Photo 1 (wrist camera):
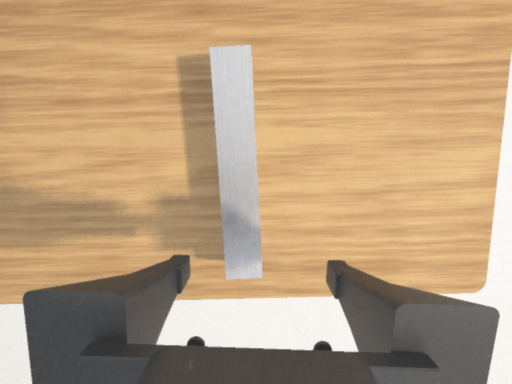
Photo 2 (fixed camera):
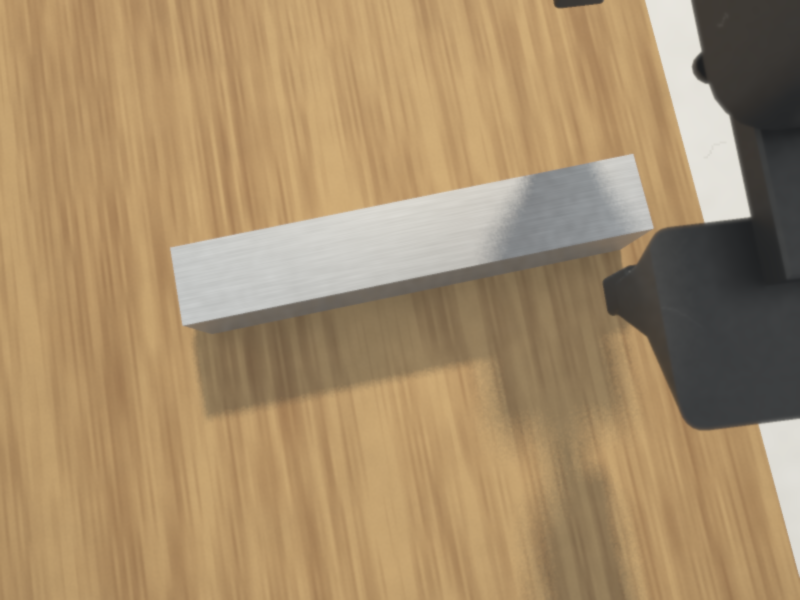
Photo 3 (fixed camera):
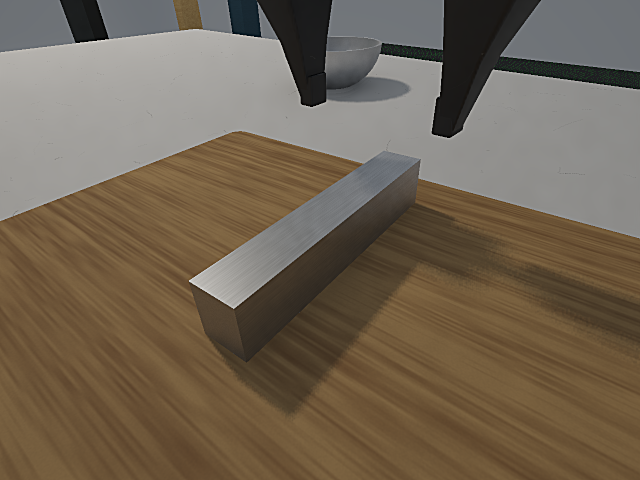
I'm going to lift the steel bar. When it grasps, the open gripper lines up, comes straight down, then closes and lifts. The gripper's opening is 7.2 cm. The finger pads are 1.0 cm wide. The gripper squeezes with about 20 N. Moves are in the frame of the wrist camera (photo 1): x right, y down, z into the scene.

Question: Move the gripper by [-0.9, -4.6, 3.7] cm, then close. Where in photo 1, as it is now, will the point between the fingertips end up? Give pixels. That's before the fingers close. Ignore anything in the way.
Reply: [244, 183]

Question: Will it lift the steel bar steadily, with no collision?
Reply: Yes

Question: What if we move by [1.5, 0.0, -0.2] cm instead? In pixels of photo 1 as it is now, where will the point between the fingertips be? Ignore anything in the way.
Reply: [286, 270]

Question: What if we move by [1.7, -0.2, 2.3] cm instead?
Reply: [285, 254]

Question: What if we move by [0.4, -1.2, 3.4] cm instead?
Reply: [264, 236]

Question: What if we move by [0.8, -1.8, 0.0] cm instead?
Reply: [272, 234]
